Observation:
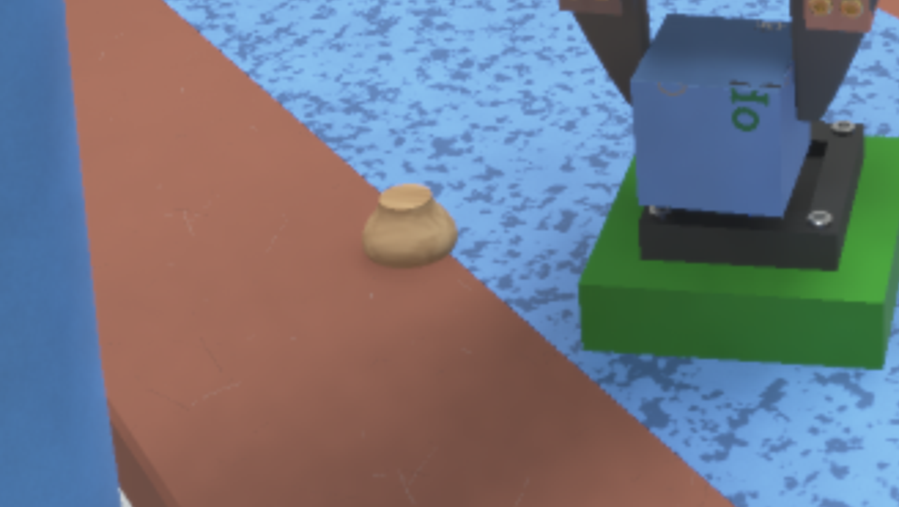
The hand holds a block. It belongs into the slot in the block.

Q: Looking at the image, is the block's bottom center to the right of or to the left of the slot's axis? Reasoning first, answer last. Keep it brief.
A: Bottom at (726,173), slot at (748,171)
Gap along the axis ≈ 8.2 mm
Pushed straight in, it lands at (727,199)
Its miss has a component of 22.2 px to the left
Scale that way ≈ 3.57 px/mm
Offset = 22.2 / 3.57 = 6.2 mm
Final answer: Left
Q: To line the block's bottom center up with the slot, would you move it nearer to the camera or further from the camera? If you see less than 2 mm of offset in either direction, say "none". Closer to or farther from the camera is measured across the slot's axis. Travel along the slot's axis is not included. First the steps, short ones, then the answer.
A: Bottom at (726,173), slot at (748,171)
Gap along the axis ≈ 8.2 mm
Pushed straight in, it lands at (727,199)
Its miss has a component of 27.3 px nearer to the camera
Scale that way ≈ 1.77 px/mm
Offset = 27.3 / 1.77 = 15.4 mm
Final answer: Further
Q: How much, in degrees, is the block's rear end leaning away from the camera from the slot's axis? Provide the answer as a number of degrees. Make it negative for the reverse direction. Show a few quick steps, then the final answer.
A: Bottom at (726,173)
30 mm back along its center line: (722,78)
If it were straight, that would be at (722,76)
The difference has a component of 1.5 px nearer to the camera
At about 1.68 px/mm, that's 1.5 / 1.68 = 0.9 mm
Its rear end leans asin(0.9 / 30) = 2° that way, so its bottom points further from the camera
Final answer: -2
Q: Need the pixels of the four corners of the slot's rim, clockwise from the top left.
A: (691,133), (828,140), (809,211), (664,202)
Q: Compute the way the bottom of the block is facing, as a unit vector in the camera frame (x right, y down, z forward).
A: [0.01, 0.87, 0.49]
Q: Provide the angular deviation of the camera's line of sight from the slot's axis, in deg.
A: 61°
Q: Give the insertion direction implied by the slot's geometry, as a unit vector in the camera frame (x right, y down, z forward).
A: [0.00, 0.89, 0.46]
